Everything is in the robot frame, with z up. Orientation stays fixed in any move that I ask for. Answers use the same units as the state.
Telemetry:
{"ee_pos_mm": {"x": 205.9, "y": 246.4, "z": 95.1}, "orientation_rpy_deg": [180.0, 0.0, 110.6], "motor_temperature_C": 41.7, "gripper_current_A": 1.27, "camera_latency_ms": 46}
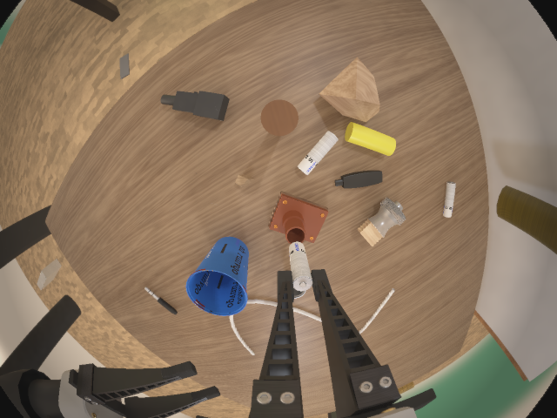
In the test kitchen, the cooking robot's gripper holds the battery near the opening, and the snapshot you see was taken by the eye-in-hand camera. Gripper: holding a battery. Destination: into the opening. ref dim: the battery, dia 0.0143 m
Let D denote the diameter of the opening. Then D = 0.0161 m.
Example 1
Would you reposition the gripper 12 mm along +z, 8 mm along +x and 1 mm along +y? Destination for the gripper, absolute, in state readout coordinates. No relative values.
{"x": 213.9, "y": 247.4, "z": 107.1}

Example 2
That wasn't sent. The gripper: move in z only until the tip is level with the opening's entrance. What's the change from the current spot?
{"x": 0.0, "y": 0.0, "z": -3.4}
